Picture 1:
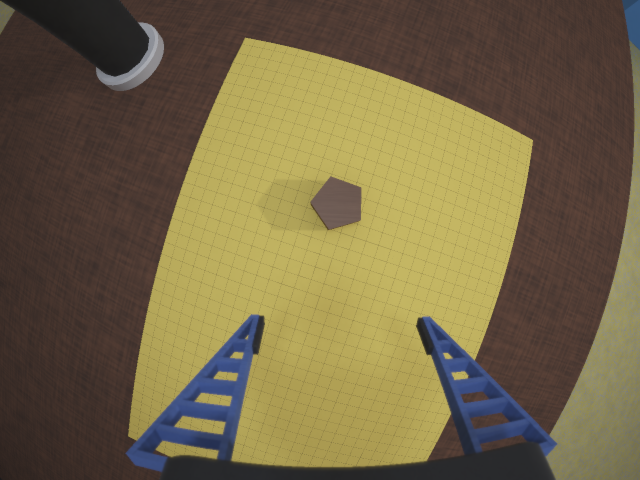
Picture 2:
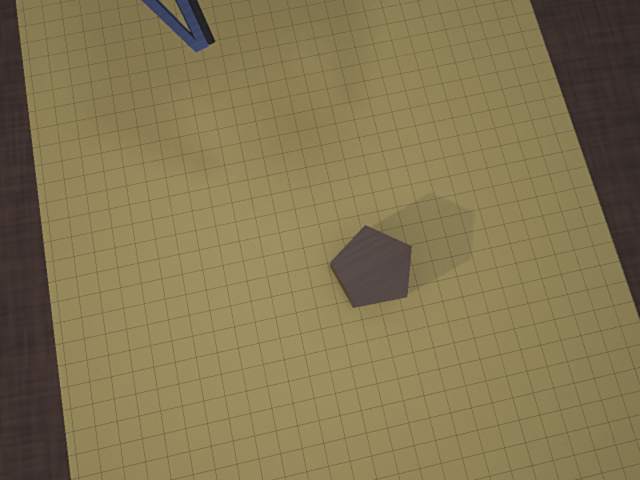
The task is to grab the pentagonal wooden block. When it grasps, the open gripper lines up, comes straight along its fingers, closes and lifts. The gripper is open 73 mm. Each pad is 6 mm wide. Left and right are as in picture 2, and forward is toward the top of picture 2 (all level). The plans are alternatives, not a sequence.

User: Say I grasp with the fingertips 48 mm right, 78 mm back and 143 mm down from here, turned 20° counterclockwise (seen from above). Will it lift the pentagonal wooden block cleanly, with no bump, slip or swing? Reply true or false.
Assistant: false

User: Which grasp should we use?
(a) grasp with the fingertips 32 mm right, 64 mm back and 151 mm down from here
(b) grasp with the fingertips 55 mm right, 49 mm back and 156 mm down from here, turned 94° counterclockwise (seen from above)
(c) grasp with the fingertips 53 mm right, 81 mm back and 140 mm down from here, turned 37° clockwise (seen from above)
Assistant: (a)

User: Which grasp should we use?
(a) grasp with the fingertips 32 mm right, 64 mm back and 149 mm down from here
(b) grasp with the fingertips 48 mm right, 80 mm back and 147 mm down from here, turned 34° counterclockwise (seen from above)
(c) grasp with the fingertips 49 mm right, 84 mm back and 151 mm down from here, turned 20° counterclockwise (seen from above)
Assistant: (a)

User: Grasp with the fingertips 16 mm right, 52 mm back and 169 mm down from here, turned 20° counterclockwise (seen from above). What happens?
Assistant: A finger hits the table on the way in.
